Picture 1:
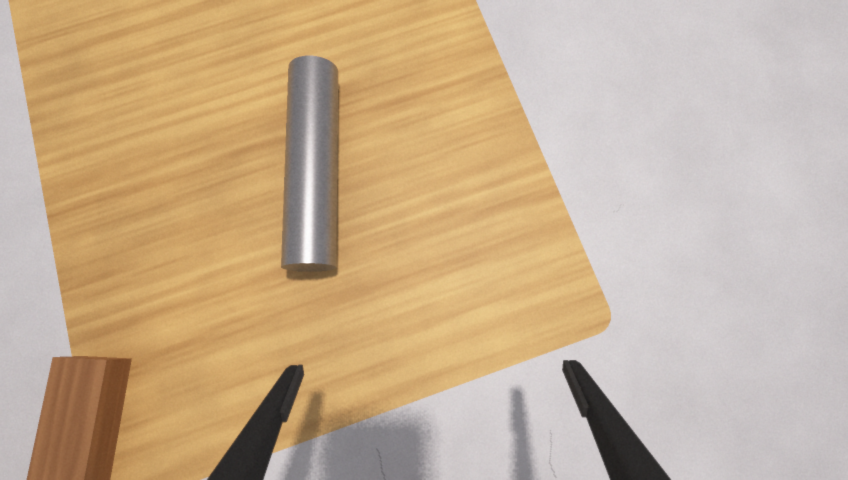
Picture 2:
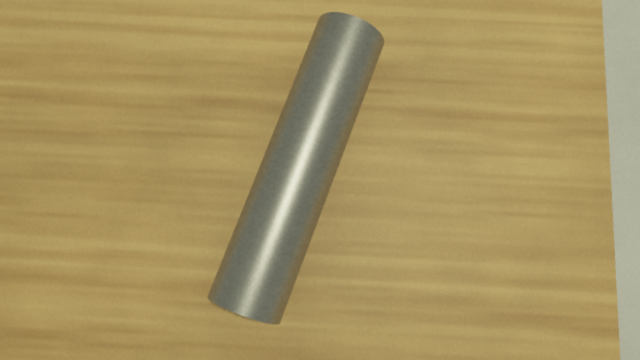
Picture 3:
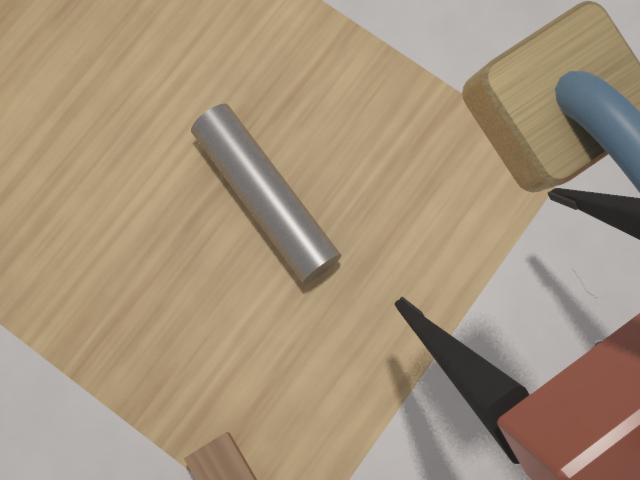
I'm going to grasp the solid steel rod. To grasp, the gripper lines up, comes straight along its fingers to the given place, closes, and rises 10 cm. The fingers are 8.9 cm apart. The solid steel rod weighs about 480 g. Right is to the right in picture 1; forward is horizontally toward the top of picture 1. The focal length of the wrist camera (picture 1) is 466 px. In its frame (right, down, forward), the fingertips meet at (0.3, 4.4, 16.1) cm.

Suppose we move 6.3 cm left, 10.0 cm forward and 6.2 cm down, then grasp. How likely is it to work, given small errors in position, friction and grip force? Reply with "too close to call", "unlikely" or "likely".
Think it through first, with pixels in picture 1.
Open fingertips: (226, 165) and (396, 161)
Their height above the table: 1.5 cm
Way in: clear.
The fingers overlap it by 1.6 cm from their tips.
Width at the pads: 2.6 cm
Once gripped, the pads press on it about 5° from head-on.
Weight: about 480 g
Center of mass: (311, 164)
The pads can hold that.
Answer: likely

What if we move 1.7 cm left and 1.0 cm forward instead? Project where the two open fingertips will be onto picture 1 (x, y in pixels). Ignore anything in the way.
(257, 339) and (511, 335)

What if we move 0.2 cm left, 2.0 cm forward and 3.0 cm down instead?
(319, 315) and (533, 311)

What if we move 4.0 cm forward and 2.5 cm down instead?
(325, 266) and (539, 262)

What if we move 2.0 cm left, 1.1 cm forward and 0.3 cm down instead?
(252, 336) and (501, 331)
